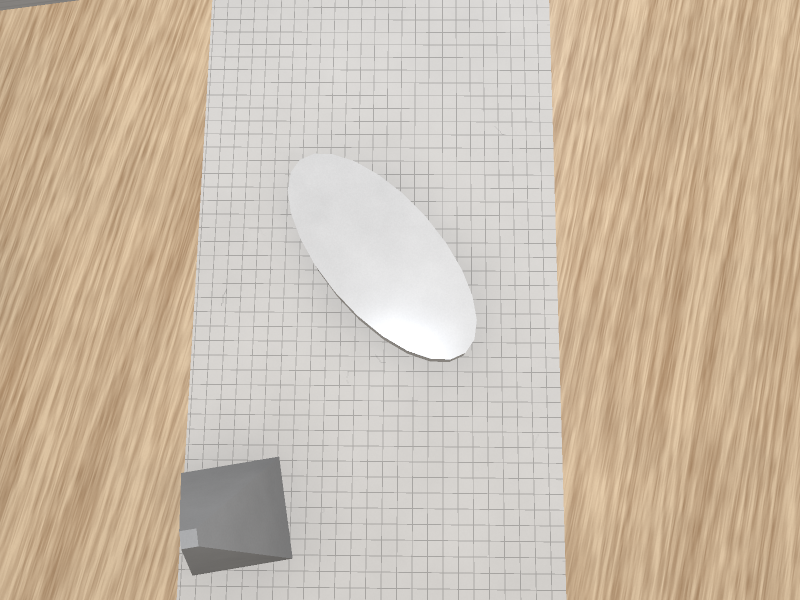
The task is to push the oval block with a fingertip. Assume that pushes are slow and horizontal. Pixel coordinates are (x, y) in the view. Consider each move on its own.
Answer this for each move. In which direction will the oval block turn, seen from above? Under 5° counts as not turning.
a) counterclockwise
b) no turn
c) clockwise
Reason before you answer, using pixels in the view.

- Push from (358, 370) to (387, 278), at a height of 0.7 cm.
Center of mass: (381, 257)
Looking along the push, its line passes 0.7 cm right of the center of mass.
Pushing on the right turns it counterclockwise.
Answer: a

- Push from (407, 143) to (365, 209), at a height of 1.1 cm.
Center of mass: (381, 257)
Looking along the push, its line passes 2.2 cm right of the center of mass.
Pushing on the right turns it counterclockwise.
Answer: a

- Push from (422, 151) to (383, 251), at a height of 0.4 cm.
Center of mass: (381, 257)
The line of the push goes through the center of mass.
That leaves almost no lever to turn it.
Answer: b

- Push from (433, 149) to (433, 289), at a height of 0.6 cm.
Center of mass: (381, 257)
Looking along the push, its line passes 3.0 cm left of the center of mass.
Pushing on the left turns it clockwise.
Answer: c

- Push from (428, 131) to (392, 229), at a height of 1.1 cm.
Center of mass: (381, 257)
Looking along the push, its line passes 0.1 cm left of the center of mass.
That leaves almost no lever to turn it.
Answer: b

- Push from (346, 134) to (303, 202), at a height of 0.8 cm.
Center of mass: (381, 257)
Looking along the push, its line passes 5.6 cm right of the center of mass.
Pushing on the right turns it counterclockwise.
Answer: a

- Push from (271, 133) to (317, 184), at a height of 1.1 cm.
Center of mass: (381, 257)
Looking along the push, its line passes 0.1 cm left of the center of mass.
That leaves almost no lever to turn it.
Answer: b
